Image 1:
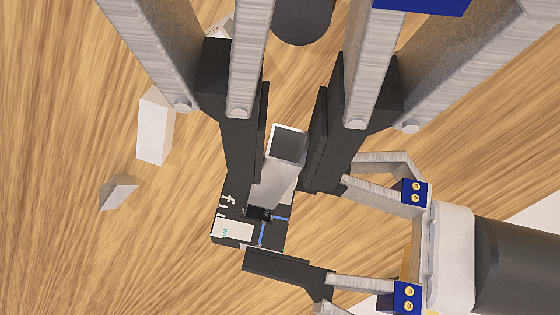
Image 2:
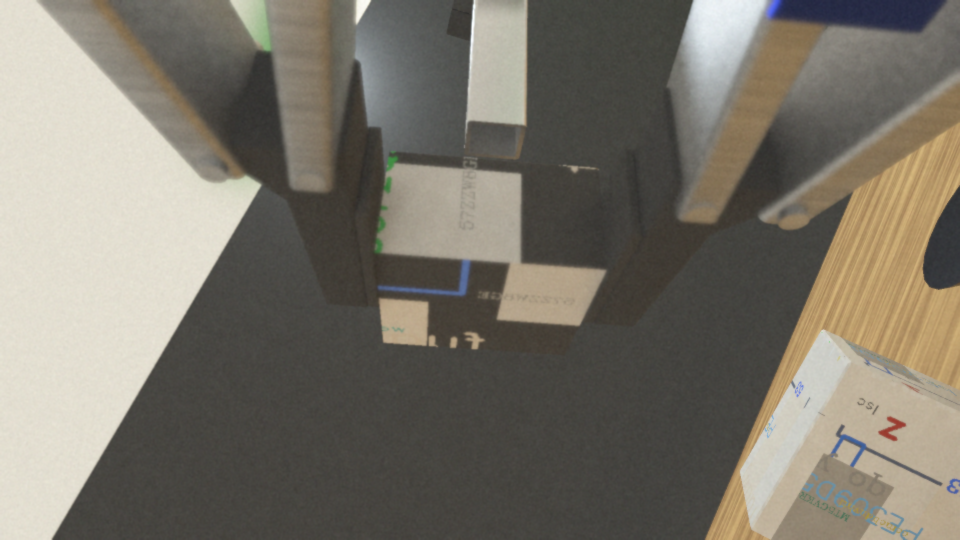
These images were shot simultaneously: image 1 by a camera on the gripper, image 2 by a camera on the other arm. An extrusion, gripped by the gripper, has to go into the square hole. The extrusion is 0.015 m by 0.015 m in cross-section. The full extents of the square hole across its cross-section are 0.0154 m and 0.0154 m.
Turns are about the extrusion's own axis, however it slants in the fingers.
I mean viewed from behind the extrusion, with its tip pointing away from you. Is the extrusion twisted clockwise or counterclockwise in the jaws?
Clockwise
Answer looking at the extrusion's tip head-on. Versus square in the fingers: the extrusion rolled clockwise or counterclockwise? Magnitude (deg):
8° counterclockwise
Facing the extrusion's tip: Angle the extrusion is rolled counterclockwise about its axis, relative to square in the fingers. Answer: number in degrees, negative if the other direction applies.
+8
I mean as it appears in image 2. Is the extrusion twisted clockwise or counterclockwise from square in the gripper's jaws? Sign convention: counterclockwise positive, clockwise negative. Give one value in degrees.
+8
